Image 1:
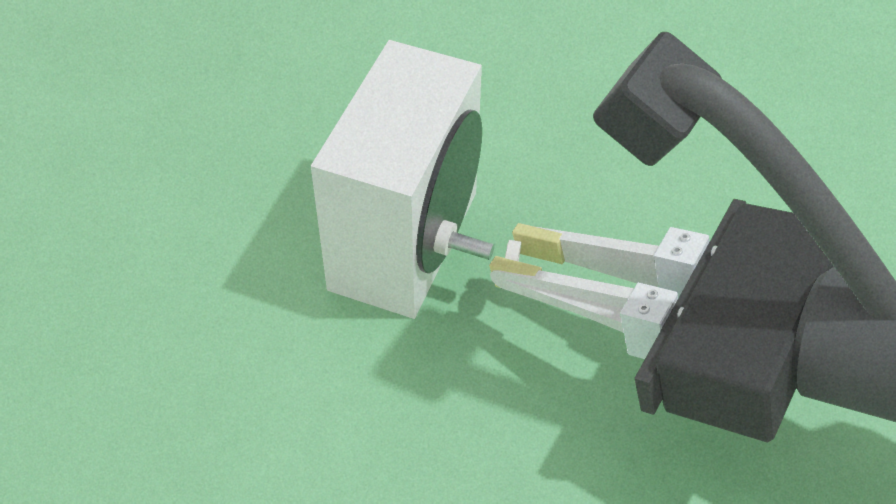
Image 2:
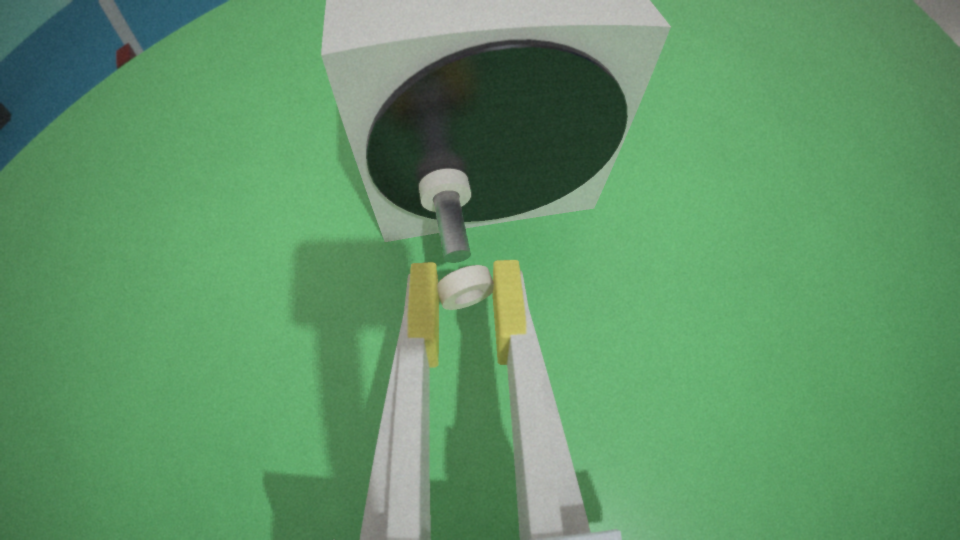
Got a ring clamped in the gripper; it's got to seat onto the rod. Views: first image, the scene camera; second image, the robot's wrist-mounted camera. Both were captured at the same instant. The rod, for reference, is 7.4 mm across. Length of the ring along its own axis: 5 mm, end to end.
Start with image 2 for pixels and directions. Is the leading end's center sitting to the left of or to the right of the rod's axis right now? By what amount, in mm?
Right, 0.1 mm

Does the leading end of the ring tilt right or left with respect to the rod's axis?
Left

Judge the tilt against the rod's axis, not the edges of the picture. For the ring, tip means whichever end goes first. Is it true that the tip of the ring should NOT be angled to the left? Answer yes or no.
yes

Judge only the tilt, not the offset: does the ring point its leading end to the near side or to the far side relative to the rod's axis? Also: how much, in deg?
Near side, 1°
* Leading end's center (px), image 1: [506, 256]
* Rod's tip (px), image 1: [491, 252]
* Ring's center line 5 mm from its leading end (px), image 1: [517, 258]
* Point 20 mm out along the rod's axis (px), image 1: [535, 265]
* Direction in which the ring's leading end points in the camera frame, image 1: [-0.98, -0.17, 0.11]
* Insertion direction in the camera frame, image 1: [-0.93, -0.29, 0.21]
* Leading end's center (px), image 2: [462, 278]
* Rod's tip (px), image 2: [457, 256]
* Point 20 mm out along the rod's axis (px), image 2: [471, 327]
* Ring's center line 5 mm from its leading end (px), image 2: [468, 295]
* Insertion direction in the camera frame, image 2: [-0.19, -0.90, 0.39]
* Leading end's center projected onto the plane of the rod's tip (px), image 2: [457, 256]
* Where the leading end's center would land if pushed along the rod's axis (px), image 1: [491, 251]

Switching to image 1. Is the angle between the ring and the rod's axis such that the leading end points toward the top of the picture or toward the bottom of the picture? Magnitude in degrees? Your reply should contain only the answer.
Down, 7°
